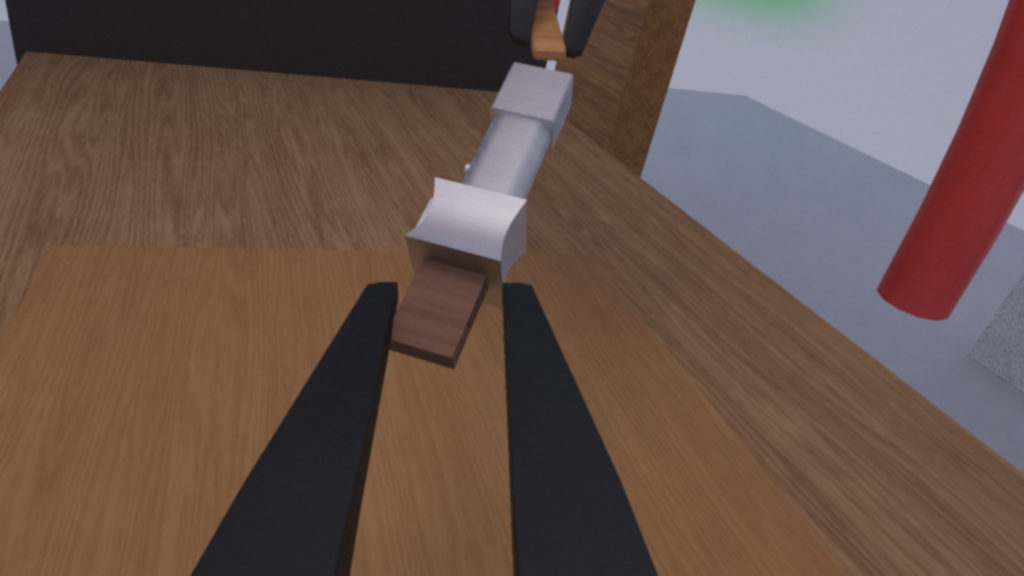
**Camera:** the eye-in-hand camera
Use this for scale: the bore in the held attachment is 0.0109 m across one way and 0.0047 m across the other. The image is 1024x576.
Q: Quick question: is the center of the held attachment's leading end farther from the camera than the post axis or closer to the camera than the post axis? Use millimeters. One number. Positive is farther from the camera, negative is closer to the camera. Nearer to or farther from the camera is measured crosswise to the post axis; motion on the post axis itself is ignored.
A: +1.4

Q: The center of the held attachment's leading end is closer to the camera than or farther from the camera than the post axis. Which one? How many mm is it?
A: 1.4 mm farther

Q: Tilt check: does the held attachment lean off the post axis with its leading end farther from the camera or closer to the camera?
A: closer

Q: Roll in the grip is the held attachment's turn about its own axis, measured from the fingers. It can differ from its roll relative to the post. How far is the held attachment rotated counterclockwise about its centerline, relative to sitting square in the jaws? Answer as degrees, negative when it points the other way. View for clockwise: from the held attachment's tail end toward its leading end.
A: +3

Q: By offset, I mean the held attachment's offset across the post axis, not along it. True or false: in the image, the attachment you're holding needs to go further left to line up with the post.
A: False

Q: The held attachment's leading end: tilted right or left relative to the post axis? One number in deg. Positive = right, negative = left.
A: +24

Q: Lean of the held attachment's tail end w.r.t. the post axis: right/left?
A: left

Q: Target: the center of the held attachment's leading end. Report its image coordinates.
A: (542, 84)

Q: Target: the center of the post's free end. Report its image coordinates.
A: (549, 54)

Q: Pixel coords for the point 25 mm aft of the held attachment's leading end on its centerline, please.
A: (516, 141)

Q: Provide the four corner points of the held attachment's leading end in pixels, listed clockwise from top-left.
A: (513, 61), (573, 73), (571, 106), (513, 94)

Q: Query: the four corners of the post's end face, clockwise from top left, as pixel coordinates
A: (536, 50), (563, 52), (562, 58), (536, 57)

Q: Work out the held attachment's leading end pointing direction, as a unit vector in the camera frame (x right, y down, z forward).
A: [0.32, -0.80, 0.51]

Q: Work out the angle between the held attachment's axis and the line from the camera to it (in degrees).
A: 42

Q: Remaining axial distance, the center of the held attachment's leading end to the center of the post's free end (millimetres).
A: 18.4 mm

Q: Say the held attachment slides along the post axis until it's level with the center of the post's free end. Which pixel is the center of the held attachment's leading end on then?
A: (538, 61)

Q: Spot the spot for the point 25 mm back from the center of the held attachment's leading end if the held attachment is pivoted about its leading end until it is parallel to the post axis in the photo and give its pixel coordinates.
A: (549, 121)

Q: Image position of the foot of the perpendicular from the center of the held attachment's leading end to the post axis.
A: (554, 77)
